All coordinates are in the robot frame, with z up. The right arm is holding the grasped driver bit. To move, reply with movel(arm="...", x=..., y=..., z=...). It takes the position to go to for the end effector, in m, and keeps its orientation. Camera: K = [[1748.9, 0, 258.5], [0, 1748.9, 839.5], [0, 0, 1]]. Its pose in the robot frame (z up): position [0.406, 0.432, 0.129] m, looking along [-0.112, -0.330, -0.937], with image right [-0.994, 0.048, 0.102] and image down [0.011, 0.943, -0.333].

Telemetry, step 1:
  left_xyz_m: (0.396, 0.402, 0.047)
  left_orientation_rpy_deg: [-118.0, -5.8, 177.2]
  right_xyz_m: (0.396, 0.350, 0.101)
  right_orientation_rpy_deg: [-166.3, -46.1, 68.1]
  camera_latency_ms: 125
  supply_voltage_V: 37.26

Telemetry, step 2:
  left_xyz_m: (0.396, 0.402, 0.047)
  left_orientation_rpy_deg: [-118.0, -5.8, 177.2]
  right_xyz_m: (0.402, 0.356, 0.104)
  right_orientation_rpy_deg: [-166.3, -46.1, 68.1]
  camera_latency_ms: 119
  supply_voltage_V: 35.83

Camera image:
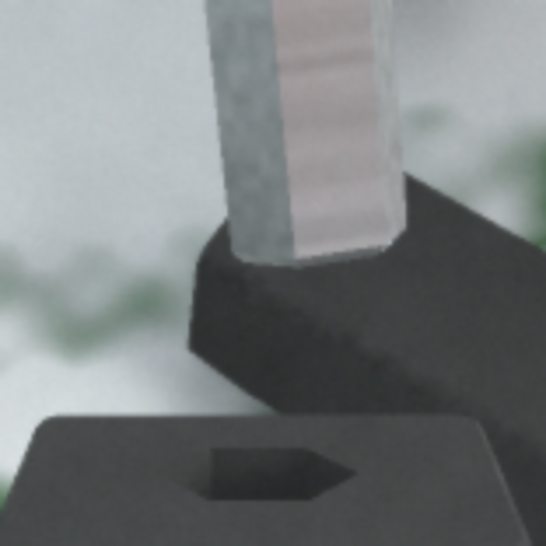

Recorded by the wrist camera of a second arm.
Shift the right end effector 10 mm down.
movel(arm="right", x=0.402, y=0.356, z=0.094)

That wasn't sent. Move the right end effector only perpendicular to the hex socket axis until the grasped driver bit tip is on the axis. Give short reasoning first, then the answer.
Now at (0.402, 0.356, 0.104)
Move by (0.003, 0.003, 0.003)
x: 0.402 + 0.003 = 0.405
y: 0.356 + 0.003 = 0.359
z: 0.104 + 0.003 = 0.107
So: movel(arm="right", x=0.405, y=0.359, z=0.107)
